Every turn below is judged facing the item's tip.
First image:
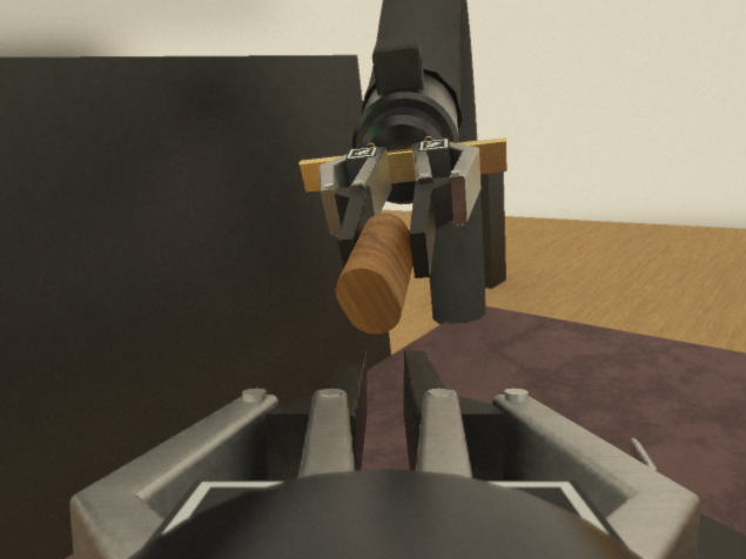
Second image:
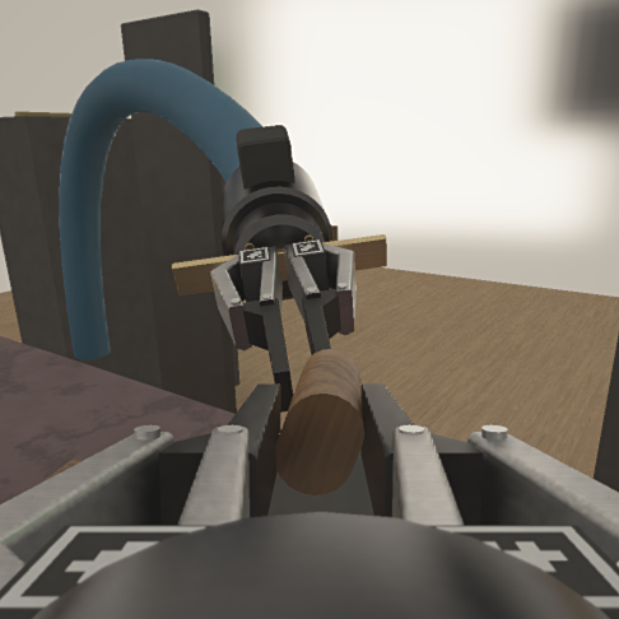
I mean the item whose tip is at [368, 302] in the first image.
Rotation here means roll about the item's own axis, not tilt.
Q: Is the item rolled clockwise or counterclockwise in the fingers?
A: Counterclockwise
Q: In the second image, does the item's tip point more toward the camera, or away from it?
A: Away
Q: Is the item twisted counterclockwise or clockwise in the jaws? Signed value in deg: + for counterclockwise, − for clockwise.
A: 19.8
